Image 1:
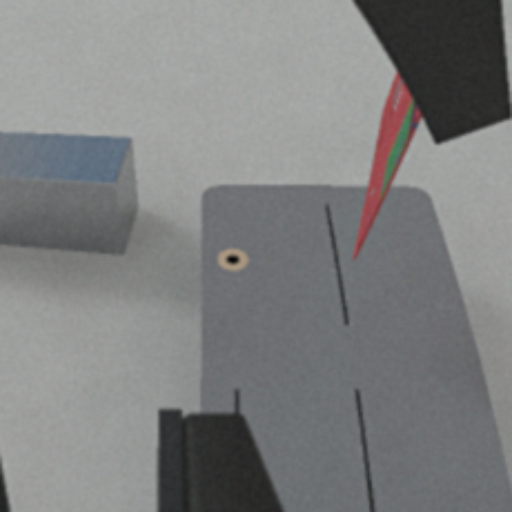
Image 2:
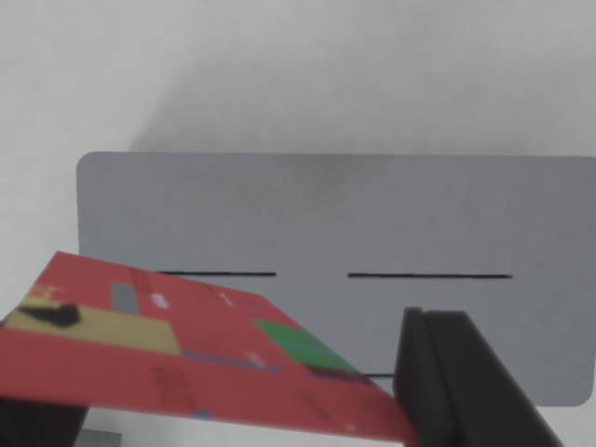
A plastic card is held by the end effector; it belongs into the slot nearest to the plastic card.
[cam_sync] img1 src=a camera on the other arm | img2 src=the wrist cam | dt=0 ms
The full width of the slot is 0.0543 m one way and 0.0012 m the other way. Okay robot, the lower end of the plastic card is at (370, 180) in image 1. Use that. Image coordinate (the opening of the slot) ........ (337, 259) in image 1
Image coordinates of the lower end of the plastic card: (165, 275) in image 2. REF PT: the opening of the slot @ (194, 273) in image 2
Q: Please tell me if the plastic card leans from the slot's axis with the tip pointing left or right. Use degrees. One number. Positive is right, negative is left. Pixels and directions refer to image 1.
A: -6
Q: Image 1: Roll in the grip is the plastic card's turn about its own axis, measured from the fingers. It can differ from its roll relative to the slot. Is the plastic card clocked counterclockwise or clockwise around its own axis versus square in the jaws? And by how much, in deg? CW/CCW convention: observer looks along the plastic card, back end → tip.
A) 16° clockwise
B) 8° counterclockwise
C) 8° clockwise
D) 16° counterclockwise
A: A
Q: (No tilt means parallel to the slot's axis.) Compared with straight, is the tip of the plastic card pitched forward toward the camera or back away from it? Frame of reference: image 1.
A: The tip is pitched back away from the camera.
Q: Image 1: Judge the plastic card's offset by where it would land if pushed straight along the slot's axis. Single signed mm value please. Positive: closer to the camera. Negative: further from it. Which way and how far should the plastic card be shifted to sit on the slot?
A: 2.3
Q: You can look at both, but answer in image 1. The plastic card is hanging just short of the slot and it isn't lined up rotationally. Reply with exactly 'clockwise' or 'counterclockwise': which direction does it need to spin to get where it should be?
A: counterclockwise
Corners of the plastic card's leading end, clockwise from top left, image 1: (381, 114), (384, 114), (356, 256), (353, 255)
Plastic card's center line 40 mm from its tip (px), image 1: (401, 102)
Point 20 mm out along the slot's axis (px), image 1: (344, 214)
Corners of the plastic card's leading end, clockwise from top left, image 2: (63, 251), (256, 293), (255, 296), (62, 255)
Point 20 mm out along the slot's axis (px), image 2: (179, 287)
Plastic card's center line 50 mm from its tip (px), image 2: (196, 328)
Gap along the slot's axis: 33.0 mm
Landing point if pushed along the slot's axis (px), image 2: (191, 254)
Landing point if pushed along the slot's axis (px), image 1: (355, 258)
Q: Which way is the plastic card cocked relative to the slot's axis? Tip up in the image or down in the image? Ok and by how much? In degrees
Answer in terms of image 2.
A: Down, 1°
